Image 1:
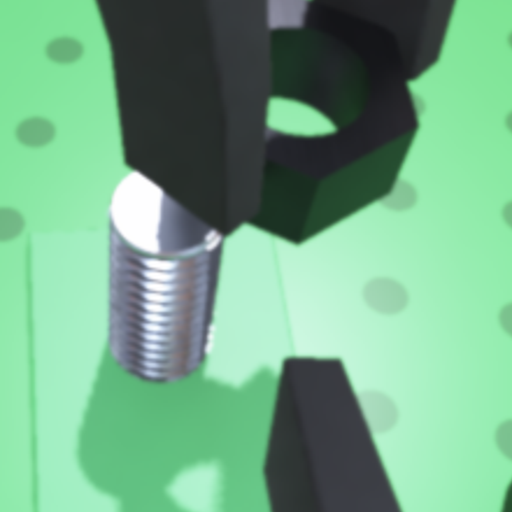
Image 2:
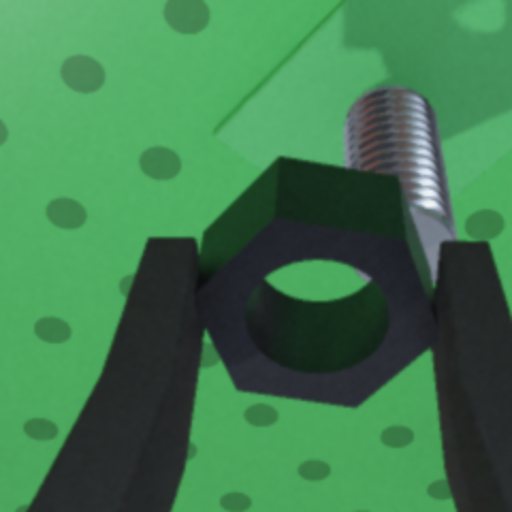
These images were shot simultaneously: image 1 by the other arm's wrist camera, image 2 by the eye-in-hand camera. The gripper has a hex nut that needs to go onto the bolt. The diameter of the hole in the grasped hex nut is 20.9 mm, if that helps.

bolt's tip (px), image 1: (168, 207)
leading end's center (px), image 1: (279, 149)
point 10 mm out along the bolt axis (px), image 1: (171, 168)
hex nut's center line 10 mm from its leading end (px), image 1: (290, 109)
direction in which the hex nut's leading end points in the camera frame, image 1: [-0.02, 0.57, 0.82]
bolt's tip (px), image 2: (402, 253)
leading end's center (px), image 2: (318, 249)
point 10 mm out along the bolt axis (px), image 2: (406, 292)
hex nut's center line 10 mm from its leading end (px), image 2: (318, 288)
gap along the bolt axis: 10.6 mm
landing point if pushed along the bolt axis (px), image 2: (319, 208)
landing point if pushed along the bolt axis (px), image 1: (271, 190)
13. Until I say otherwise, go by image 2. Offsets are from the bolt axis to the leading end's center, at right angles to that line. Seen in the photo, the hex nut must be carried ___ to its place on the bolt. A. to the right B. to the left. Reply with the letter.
A
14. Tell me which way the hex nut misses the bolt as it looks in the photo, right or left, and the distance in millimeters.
Left, 14.0 millimeters
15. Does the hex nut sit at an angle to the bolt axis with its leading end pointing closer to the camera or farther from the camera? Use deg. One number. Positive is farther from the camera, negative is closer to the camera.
4
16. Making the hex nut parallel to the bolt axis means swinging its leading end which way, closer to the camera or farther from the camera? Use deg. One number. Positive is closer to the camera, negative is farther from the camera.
4
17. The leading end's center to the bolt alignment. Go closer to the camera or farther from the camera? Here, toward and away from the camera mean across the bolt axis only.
farther
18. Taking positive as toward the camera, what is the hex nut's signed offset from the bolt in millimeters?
+10.6 mm
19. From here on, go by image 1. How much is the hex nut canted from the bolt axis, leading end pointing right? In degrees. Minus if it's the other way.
-3
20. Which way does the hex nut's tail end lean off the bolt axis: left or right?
right
